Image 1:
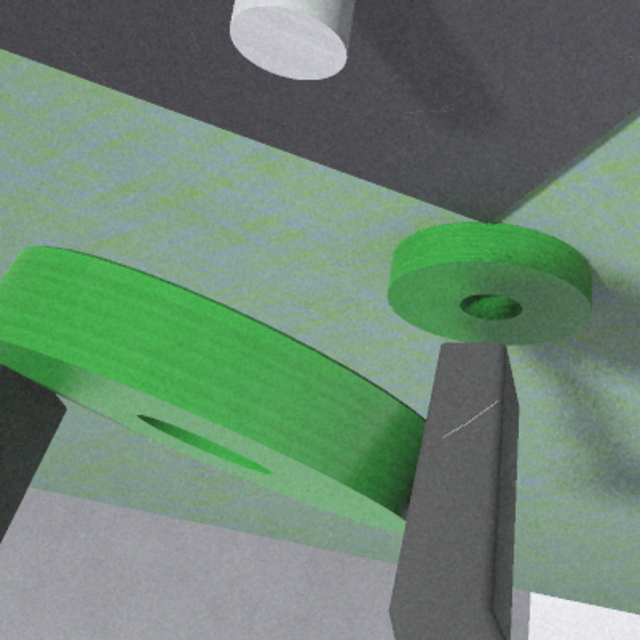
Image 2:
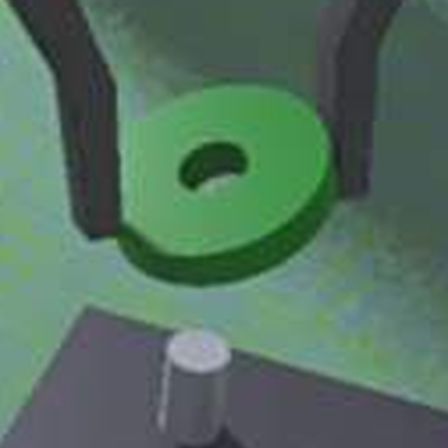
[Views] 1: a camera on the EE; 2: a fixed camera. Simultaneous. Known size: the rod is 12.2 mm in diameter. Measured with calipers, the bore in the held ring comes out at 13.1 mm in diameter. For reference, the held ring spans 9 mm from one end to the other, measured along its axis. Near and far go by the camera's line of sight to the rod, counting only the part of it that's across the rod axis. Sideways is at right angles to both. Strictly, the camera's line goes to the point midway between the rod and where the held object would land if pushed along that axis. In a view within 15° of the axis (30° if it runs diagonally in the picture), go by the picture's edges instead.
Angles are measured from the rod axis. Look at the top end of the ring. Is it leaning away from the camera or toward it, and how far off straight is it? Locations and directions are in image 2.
Toward the camera, 9 degrees
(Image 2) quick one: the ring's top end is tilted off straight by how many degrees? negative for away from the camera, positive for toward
+9°
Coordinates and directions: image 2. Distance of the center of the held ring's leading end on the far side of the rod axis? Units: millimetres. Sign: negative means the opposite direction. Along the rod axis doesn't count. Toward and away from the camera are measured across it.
-1.0
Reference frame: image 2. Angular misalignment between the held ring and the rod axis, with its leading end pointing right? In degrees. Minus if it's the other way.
+18
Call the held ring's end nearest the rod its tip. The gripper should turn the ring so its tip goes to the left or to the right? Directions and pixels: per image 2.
So the tip goes to the left.
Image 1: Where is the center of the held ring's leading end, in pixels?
[250, 366]
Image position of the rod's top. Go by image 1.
[289, 45]
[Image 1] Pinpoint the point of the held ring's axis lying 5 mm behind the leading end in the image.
[225, 411]
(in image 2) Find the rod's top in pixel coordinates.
[198, 350]
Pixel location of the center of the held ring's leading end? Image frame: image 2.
[224, 200]
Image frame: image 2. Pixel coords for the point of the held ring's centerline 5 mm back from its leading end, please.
[217, 181]
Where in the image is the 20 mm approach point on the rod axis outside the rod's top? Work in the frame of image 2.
[207, 271]
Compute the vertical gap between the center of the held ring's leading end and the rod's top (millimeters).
37.6 mm
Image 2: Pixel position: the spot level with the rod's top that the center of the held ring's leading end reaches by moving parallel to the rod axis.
[205, 354]
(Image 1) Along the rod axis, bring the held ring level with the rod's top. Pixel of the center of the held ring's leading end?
[302, 54]
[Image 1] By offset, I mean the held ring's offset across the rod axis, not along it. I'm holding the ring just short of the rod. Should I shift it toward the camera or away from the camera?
I should shift it toward the camera.
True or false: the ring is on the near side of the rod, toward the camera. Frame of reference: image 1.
False
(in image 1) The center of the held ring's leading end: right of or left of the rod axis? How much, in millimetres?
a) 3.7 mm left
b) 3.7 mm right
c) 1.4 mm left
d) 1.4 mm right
d
